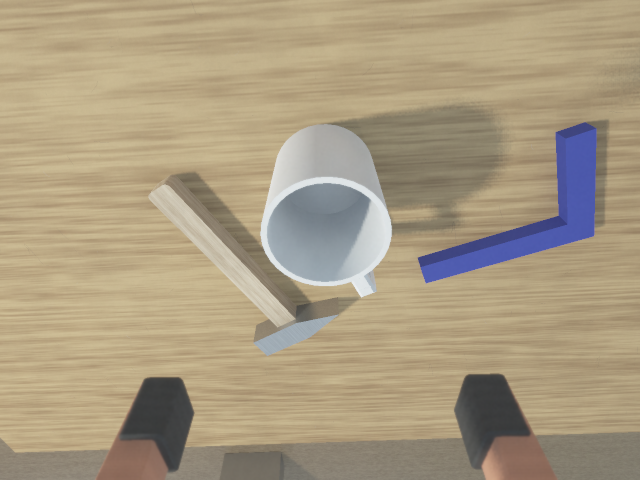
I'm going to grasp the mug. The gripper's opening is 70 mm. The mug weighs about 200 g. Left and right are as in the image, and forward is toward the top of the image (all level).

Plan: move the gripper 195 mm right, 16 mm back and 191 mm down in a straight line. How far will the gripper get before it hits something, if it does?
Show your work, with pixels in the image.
Path of the gripper's tip: (323, 394) to (600, 161)
Height above the table: 210 mm to 20 mm
Nothing is in the way.
Answer: All the way
